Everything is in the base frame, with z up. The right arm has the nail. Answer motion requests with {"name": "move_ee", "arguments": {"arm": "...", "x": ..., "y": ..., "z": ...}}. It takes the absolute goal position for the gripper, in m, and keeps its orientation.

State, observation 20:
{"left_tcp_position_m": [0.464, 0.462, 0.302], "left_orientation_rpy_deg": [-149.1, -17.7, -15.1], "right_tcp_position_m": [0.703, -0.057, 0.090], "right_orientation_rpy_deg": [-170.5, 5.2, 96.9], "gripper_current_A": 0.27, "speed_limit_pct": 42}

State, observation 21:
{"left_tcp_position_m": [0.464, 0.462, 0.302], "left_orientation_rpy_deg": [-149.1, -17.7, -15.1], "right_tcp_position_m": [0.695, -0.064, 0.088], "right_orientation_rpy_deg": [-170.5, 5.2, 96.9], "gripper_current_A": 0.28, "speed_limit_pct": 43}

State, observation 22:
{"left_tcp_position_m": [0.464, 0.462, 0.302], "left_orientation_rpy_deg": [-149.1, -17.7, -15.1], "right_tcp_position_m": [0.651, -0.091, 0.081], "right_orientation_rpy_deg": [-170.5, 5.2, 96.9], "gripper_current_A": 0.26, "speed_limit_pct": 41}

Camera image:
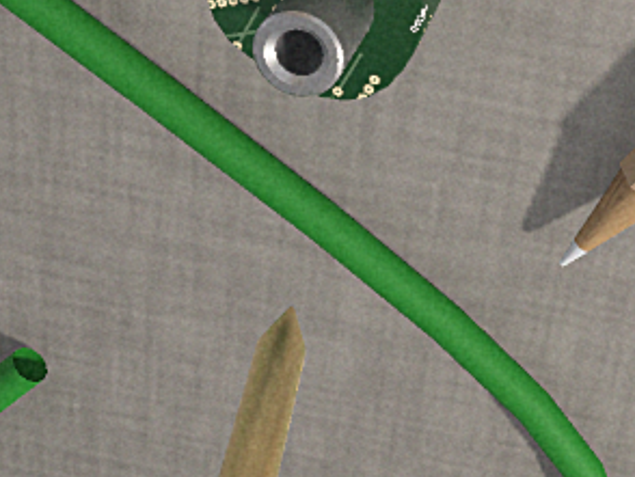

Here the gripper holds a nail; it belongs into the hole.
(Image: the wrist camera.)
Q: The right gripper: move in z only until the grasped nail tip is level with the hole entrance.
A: {"name": "move_ee", "arguments": {"arm": "right", "x": 0.651, "y": -0.091, "z": 0.066}}
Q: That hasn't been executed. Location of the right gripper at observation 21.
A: [0.695, -0.064, 0.088]
